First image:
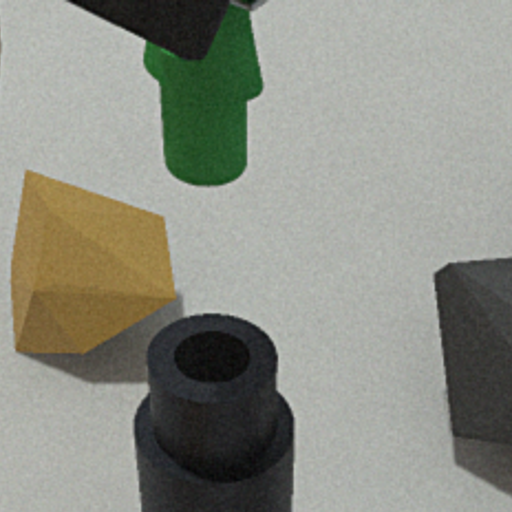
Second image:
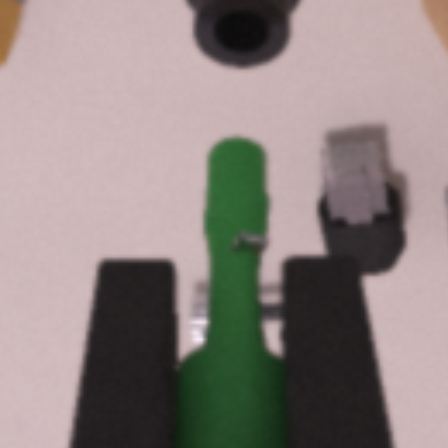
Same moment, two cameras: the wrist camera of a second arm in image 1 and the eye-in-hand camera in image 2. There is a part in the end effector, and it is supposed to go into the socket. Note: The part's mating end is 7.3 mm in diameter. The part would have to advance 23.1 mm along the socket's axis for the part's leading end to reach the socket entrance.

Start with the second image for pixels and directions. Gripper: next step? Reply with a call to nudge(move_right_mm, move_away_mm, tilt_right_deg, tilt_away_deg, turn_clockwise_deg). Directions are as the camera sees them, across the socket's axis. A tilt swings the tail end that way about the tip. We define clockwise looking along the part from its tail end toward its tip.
nudge(0.2, 0.0, 0, 0, 0)
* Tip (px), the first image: (206, 163)
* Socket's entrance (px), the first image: (212, 356)
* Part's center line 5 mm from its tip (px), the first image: (204, 113)
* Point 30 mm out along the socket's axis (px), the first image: (203, 94)
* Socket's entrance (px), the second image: (241, 32)
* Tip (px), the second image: (237, 156)
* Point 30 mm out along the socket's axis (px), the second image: (238, 199)
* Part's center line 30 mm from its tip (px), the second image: (232, 363)
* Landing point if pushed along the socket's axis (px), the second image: (240, 32)
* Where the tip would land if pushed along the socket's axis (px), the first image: (212, 355)
